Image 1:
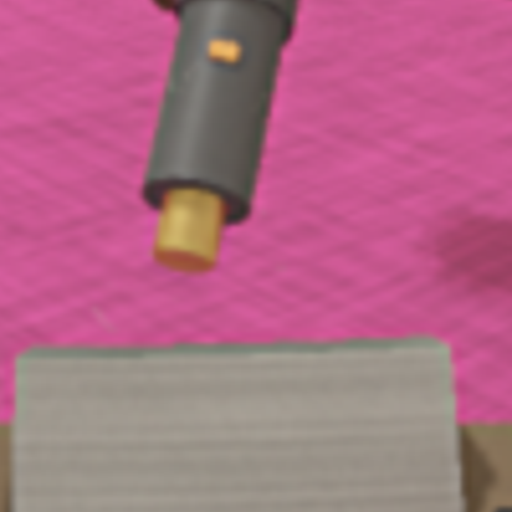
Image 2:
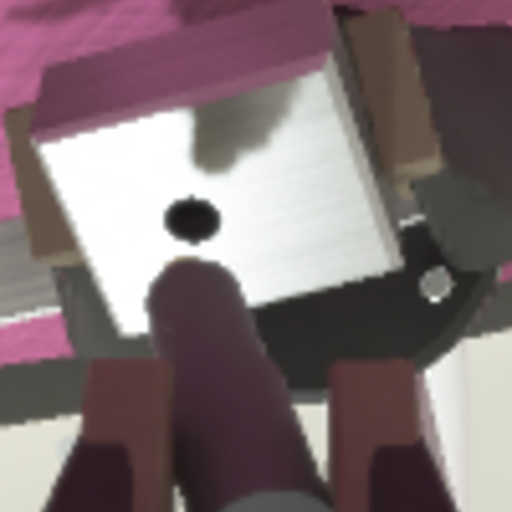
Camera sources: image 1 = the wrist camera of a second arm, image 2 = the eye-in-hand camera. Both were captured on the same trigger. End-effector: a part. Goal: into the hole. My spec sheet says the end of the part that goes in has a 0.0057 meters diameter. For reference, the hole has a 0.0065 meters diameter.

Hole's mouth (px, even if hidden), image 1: [189, 378]
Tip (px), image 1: [183, 261]
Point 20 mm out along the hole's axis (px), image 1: [183, 157]
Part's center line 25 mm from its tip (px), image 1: [235, 17]
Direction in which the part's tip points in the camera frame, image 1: [-0.18, 0.80, -0.57]
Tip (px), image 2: [185, 276]
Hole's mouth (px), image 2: [191, 220]
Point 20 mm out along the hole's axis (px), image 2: [184, 335]
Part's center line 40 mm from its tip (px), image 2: [253, 497]
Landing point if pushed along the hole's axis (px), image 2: [189, 218]
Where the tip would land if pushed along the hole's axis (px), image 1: [186, 379]

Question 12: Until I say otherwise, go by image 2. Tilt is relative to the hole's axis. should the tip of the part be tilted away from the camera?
no

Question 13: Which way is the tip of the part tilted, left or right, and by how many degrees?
Left, 10 degrees

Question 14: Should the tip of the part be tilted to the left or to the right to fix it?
The tip should be tilted to the right.
